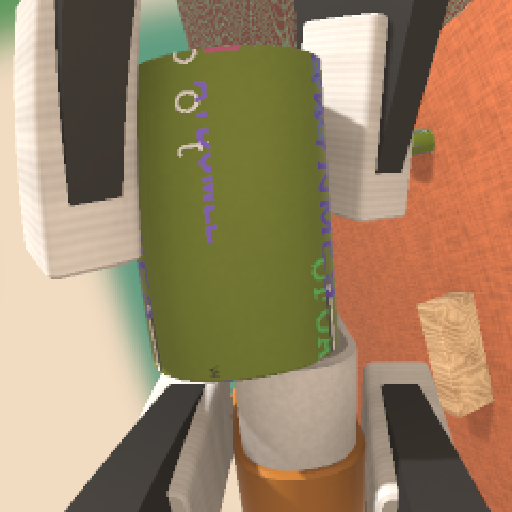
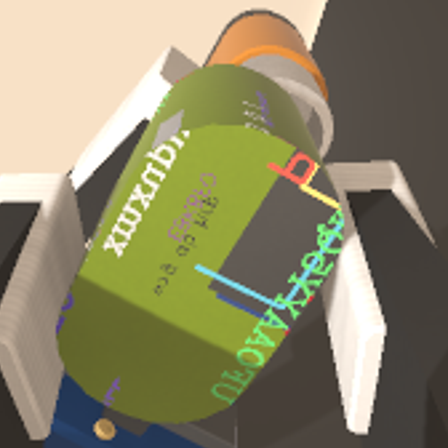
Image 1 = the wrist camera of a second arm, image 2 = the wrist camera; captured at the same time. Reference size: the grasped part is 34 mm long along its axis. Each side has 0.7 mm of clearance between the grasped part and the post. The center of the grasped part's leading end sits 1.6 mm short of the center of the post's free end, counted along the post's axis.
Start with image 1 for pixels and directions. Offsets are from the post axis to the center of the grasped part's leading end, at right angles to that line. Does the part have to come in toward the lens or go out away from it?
out
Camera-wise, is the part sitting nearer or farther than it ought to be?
nearer
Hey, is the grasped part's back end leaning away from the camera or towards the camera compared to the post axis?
Away
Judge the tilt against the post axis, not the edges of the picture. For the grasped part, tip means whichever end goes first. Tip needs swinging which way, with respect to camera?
Away from the camera.
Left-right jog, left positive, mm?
-6 mm
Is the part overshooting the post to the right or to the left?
left
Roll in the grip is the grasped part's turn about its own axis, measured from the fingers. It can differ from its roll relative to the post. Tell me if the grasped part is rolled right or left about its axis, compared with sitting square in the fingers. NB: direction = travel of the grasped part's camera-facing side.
Left
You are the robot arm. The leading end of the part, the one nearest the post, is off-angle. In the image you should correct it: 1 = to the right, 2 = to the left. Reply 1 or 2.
2
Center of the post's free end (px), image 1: (287, 325)
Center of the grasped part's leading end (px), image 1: (245, 329)
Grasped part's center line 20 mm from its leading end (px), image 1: (230, 188)
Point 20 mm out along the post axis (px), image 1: (282, 194)
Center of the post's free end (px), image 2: (251, 173)
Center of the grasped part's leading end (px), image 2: (201, 182)
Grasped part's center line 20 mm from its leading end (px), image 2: (196, 237)
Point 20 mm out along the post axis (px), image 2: (257, 235)
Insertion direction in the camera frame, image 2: [-0.06, -0.39, 0.92]
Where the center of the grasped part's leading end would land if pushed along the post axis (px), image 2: (202, 178)
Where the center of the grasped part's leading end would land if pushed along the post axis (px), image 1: (246, 340)
